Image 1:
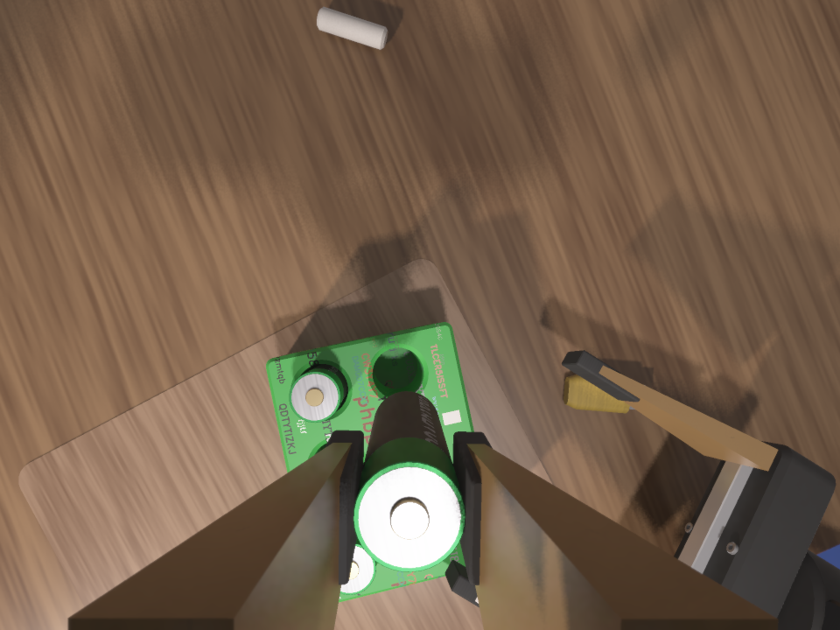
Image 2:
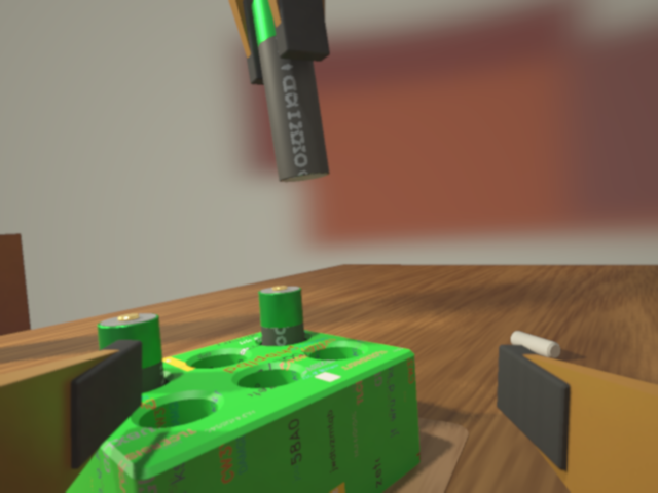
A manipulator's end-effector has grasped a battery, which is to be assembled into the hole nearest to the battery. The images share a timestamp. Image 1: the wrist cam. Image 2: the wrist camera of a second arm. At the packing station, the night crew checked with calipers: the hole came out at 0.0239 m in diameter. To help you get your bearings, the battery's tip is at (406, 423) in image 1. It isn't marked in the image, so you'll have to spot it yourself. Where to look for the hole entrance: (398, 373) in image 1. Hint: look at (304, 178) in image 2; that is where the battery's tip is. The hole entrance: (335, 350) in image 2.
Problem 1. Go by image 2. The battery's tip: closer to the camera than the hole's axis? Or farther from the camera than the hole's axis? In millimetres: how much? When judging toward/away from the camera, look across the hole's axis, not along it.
5.3 mm closer
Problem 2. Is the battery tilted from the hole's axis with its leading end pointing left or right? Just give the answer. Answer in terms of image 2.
Right
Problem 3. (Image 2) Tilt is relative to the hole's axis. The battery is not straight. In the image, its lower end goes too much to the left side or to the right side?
right
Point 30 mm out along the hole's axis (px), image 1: (400, 379)
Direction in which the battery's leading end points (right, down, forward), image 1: [-0.03, -0.04, 1.00]
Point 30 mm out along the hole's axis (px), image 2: (331, 281)
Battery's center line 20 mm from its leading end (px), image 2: (297, 129)
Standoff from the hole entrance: 73.8 mm
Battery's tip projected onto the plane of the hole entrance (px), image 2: (316, 355)
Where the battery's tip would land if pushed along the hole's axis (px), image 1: (398, 395)
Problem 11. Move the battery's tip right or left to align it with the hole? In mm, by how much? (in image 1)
0.2 mm left
